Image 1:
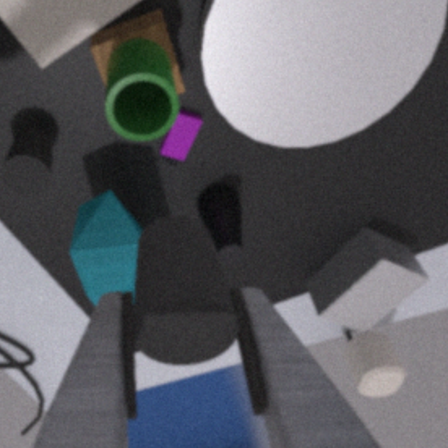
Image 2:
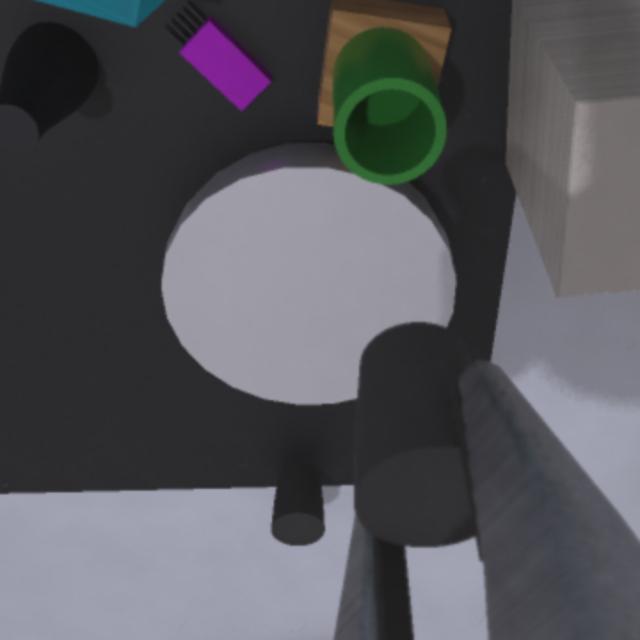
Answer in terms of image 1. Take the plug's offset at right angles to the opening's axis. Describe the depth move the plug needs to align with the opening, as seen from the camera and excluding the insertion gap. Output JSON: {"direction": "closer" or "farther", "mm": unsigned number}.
{"direction": "farther", "mm": 1}

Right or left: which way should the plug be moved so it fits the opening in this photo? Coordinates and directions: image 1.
left

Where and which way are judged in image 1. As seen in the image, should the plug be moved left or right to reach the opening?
Left

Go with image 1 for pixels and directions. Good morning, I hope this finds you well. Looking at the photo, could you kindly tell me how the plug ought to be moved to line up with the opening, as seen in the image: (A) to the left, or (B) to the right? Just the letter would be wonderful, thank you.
A
